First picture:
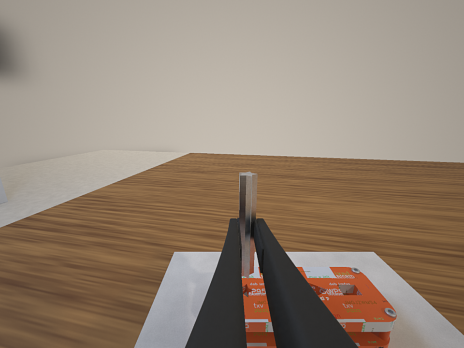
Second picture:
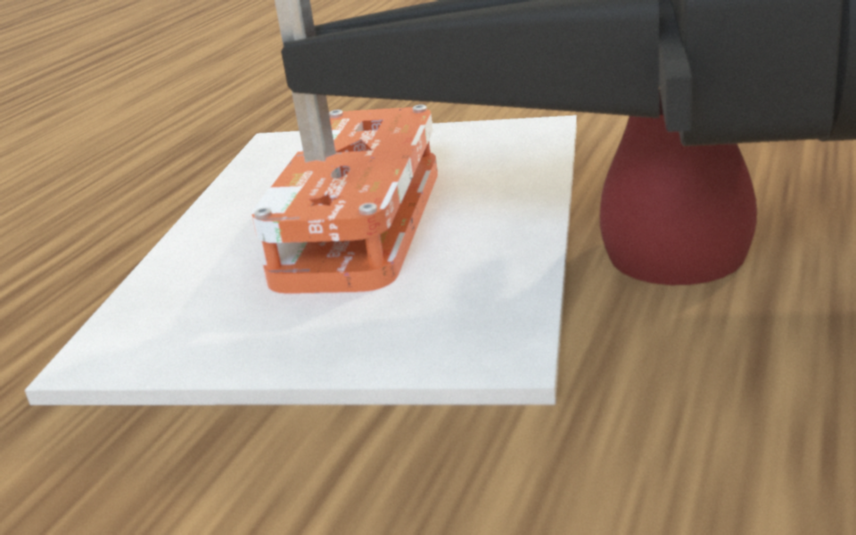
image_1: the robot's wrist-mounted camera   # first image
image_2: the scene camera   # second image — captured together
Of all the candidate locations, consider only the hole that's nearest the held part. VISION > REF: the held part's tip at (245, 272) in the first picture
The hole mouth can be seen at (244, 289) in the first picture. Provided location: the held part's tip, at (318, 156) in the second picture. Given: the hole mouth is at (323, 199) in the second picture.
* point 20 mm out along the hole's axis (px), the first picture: (245, 266)
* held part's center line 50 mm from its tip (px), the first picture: (246, 206)
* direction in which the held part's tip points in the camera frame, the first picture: [0.00, 0.96, 0.27]
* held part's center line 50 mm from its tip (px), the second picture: (292, 8)
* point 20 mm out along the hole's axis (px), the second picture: (313, 145)
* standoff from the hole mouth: 15.7 mm
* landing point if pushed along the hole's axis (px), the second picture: (326, 199)
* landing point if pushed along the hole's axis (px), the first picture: (244, 291)
